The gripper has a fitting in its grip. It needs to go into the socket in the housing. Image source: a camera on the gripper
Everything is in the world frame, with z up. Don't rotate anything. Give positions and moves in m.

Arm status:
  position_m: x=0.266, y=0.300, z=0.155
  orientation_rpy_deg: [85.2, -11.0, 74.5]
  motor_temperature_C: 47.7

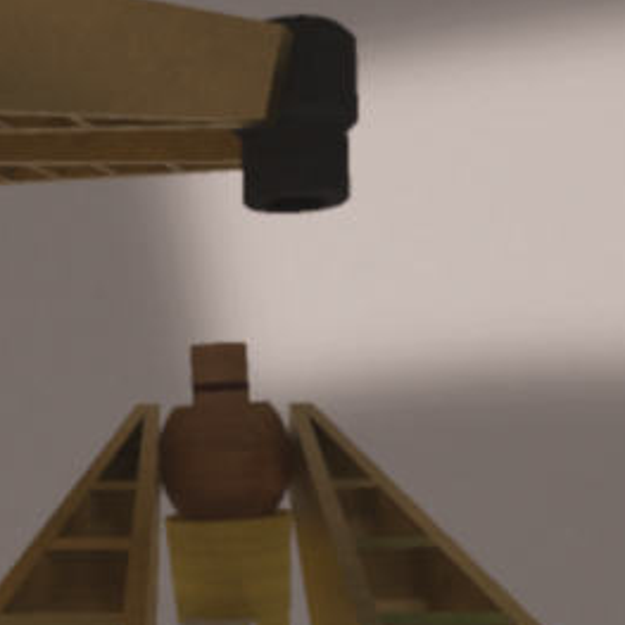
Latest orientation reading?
[85.2, -11.0, 74.5]
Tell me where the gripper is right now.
x=0.266, y=0.300, z=0.155
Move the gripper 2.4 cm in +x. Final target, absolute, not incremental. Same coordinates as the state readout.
x=0.290, y=0.300, z=0.155
